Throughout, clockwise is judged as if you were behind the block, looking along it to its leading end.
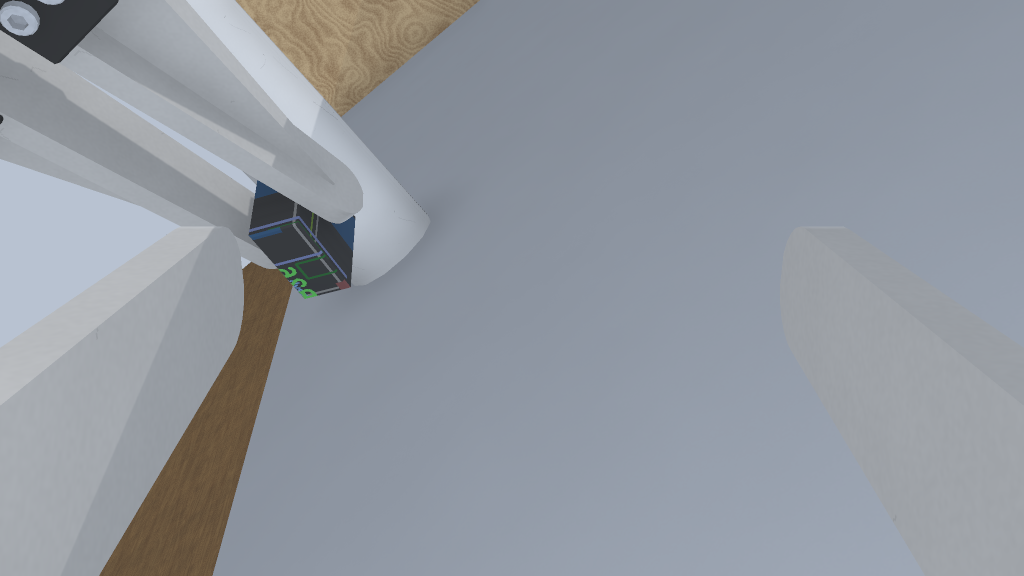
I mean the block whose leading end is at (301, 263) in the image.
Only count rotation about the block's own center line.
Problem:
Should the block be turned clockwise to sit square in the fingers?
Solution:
yes
